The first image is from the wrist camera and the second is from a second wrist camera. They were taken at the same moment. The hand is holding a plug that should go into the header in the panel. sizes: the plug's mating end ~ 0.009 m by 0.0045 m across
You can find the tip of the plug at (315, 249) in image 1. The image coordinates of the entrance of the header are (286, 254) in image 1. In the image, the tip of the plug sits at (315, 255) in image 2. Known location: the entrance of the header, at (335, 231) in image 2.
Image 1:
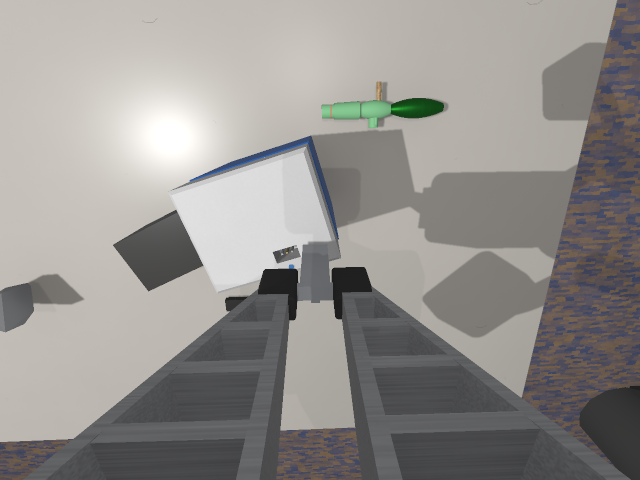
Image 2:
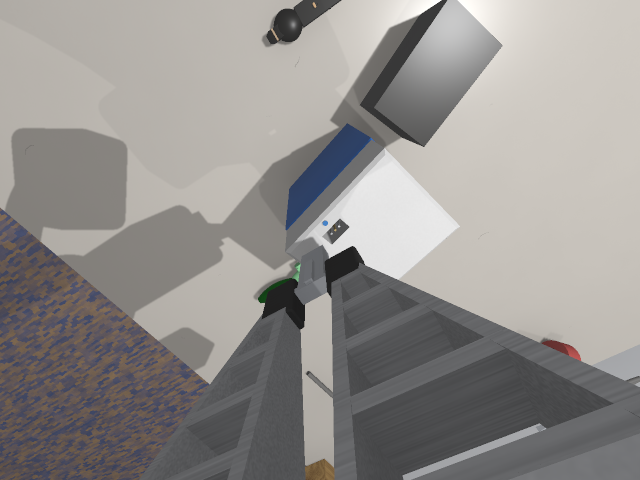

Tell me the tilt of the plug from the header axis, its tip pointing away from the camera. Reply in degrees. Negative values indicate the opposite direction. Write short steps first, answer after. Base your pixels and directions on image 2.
If it were straight, the plug would be seen about 28° from end-on
It's seen about 22° from end-on
Its back end leans 28 - 22 = 6° closer to the camera, so its tip points farther from the camera
Final answer: +6
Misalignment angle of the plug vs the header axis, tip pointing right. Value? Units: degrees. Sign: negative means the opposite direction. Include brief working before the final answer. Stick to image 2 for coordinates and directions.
Tip at (315, 255)
20 mm back along its center line: (314, 279)
If it were straight, that would be at (318, 284)
The difference has a component of 2.6 px left
At about 3.2 px/mm, that's 2.6 / 3.2 = 0.8 mm
Its back end leans asin(0.8 / 20) = 2° that way, so its tip points right
Final answer: +2
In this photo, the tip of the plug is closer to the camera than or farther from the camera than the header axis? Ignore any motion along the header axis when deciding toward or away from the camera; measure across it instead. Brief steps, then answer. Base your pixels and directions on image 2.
Image 2: tip at (315, 255), header at (335, 231)
Image 1: tip at (315, 249), header at (286, 254)
Let g be the gap along the axis, d the offset away from image 2's camera, and s the offset to the right in image 2
s ≈ -9.1 mm
In image 2 it looks 6.3 mm out along the axis: 0.41 g + 0.91 d + 0.09 s = 6.3
In image 1 it looks -4.0 mm out along the axis: 0.4 g - 0.91 d - 0.11 s = -4.0
Solving: g = 2.6 mm, d = 6.6 mm
Final answer: farther
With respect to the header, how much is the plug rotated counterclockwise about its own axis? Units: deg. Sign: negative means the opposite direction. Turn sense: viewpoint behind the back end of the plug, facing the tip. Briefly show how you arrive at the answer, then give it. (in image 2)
Across its tip, its midline runs from (304, 260) to (325, 249)
Matched to the header, that would run from (307, 263) to (323, 246)
So it's rolled about 17° clockwise
Final answer: -17
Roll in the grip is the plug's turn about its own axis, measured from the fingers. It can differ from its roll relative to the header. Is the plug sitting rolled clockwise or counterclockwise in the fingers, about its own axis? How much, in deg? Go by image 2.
0°
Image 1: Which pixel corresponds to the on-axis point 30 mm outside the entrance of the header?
(277, 295)
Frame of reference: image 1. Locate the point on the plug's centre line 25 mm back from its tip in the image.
(315, 289)
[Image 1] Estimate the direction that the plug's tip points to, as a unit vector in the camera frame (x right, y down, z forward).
[-0.01, -0.45, 0.89]
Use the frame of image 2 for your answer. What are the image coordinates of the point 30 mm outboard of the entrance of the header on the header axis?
(347, 274)
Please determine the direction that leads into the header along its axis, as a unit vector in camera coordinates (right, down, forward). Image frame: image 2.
[-0.06, -0.42, 0.90]
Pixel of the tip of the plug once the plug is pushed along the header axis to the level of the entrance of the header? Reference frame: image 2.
(314, 251)
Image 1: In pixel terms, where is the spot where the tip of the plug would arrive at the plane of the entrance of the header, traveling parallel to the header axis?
(315, 246)
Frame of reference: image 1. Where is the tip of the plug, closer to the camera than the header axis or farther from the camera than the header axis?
closer
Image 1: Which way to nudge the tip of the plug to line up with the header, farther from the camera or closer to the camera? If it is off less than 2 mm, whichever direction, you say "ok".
farther
